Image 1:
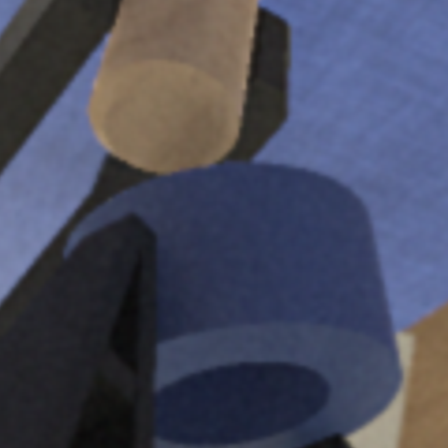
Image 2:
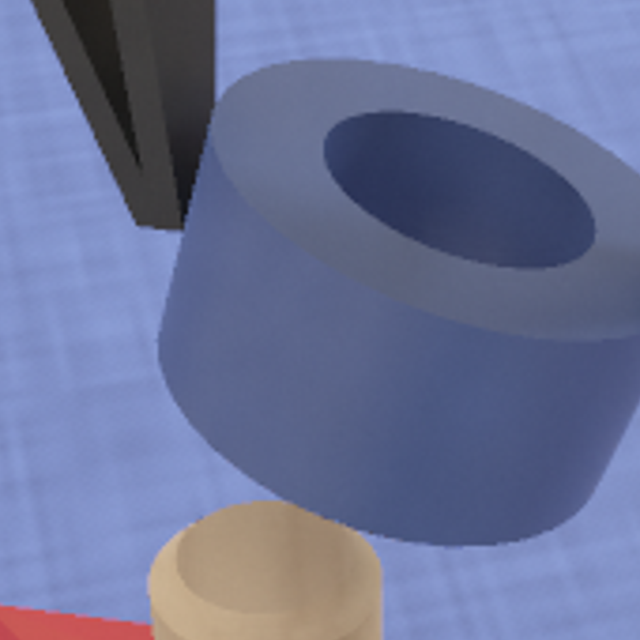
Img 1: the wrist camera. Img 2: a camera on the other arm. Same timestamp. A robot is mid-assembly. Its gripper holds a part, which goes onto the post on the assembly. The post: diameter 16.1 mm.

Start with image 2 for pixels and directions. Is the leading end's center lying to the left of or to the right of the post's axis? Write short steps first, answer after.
Leading end at [385, 390], post at [265, 554]
Gap along the axis ≈ 12.1 mm
Pushed straight on, it lands at [382, 536]
Its miss has a component of 117.1 px to the right
Scale that way ≈ 14.58 px/mm
Offset = 117.1 / 14.58 = 8.0 mm
Answer: Right
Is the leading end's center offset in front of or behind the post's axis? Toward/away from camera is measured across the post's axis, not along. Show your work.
Image 2: leading end at [385, 390], post at [265, 554]
Image 1: leading end at [220, 248], post at [161, 131]
Let g be the gap along the axis, d the offset away from image 2's camera, and s the offset to the right in image 2
s ≈ 8.0 mm
In image 2 it looks 10.3 mm out along the axis: 0.77 g + 0.64 d - 0.03 s = 10.3
In image 1 it looks 9.7 mm out along the axis: 0.71 g - 0.64 d + 0.29 s = 9.7
Solving: g = 12.1 mm, d = 1.9 mm
Answer: Behind
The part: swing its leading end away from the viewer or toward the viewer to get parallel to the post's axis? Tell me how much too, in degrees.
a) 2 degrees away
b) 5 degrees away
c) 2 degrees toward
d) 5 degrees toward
c
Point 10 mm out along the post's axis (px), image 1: [144, 204]
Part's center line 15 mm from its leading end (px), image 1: [236, 404]
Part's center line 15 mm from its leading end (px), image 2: [460, 187]
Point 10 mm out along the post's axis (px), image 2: [260, 434]
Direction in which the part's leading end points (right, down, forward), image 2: [-0.29, 0.73, 0.63]
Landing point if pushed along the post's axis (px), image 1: [233, 157]
